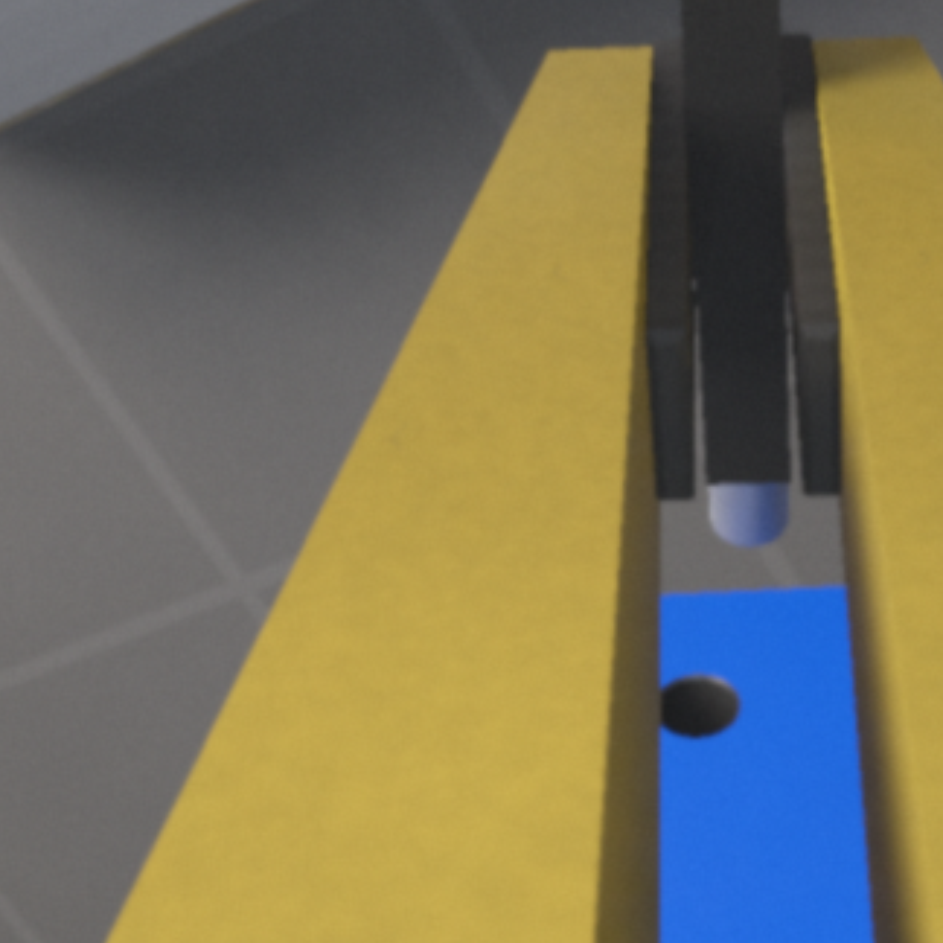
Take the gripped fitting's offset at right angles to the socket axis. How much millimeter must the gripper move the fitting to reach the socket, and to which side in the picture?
3.5 mm to the left
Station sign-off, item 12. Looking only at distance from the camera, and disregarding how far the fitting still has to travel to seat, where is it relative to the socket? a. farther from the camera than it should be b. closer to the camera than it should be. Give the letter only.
b
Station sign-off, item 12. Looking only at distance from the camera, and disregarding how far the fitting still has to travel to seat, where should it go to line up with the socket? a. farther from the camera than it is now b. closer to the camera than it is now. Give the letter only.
a
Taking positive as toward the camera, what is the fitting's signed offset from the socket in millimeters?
+2.9 mm
